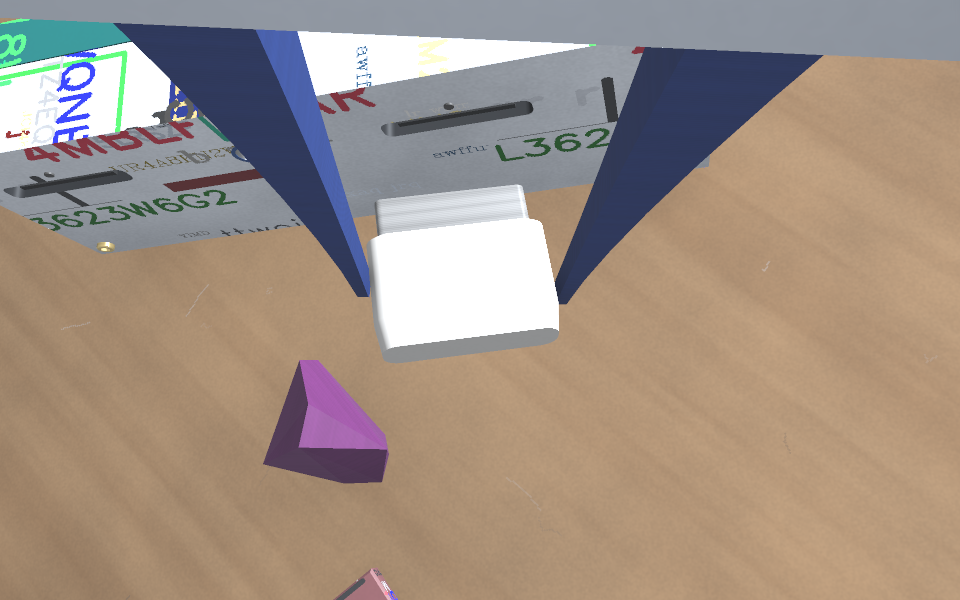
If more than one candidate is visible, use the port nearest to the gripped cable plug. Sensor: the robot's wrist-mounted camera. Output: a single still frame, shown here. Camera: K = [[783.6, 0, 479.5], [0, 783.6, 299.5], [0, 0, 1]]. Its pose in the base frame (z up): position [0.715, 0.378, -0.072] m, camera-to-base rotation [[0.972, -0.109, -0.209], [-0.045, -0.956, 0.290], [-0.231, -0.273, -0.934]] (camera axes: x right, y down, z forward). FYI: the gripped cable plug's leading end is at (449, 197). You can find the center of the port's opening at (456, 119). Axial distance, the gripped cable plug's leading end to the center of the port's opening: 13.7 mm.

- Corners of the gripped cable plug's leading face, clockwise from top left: (373, 199), (523, 183), (521, 195), (375, 211)
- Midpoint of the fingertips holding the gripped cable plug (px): (462, 291)
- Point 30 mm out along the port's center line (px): (462, 261)
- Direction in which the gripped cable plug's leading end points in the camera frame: [-0.14, -0.89, 0.43]
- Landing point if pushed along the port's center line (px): (446, 136)
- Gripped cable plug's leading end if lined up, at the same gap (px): (459, 182)
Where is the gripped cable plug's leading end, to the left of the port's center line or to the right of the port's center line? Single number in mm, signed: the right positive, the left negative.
-2.1
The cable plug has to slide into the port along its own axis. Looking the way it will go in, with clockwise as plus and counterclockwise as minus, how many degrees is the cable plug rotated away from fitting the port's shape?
+16°
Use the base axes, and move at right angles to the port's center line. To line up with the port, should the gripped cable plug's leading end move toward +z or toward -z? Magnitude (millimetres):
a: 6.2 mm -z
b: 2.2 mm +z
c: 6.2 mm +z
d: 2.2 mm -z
c
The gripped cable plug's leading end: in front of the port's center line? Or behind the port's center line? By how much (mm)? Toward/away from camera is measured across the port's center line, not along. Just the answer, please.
6.9 mm behind
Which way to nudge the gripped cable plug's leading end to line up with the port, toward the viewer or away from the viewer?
Toward
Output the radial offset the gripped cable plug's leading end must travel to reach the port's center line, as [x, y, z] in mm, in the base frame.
[3.8, 0.0, 6.2]
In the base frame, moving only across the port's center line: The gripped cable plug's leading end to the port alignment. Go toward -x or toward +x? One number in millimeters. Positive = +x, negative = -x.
3.8
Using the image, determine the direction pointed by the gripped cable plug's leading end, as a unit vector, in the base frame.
[-0.13, 0.98, -0.12]
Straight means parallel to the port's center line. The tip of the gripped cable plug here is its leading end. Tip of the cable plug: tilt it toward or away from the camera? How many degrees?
Toward, 9°
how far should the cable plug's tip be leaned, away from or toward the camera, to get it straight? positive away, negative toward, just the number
-9°
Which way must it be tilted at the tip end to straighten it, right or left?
right
